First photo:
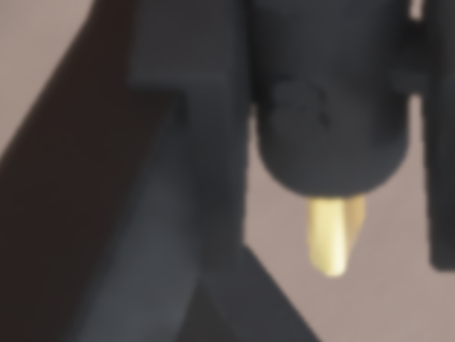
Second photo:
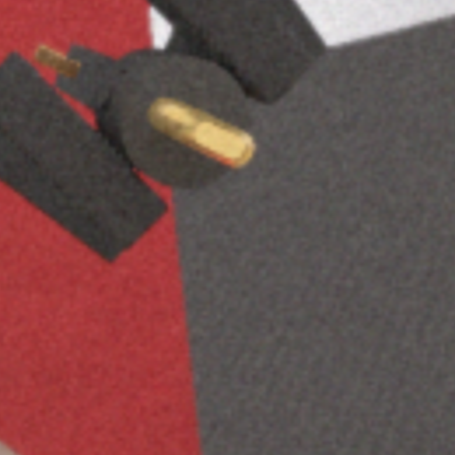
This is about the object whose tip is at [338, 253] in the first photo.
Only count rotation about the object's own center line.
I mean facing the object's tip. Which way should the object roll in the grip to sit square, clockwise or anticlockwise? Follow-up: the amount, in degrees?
clockwise, 20°
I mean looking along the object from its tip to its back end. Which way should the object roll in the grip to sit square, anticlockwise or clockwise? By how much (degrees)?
clockwise, 20°
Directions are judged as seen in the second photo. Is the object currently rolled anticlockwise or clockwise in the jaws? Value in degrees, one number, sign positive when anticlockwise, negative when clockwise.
20
